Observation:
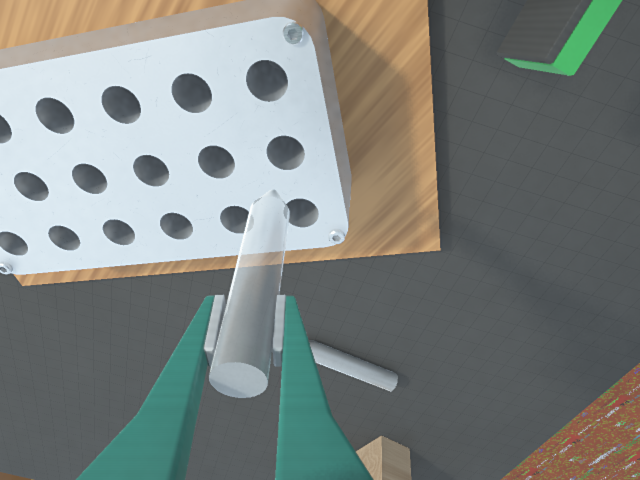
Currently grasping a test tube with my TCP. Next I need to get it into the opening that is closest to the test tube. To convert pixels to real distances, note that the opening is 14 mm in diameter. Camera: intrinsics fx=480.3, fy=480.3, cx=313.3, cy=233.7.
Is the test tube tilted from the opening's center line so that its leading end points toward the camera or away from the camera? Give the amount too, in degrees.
1.3° away
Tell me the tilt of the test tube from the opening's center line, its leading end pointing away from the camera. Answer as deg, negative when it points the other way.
1.3
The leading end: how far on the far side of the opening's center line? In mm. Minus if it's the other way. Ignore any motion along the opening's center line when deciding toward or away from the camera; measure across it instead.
0.9
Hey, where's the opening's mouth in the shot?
(285, 153)
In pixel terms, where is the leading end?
(273, 193)
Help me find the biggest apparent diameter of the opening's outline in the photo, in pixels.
39
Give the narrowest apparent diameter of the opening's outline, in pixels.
34
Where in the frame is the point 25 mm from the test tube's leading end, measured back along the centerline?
(264, 241)
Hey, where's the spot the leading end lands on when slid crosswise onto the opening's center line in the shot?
(274, 191)
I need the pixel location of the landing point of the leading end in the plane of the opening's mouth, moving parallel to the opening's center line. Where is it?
(285, 155)
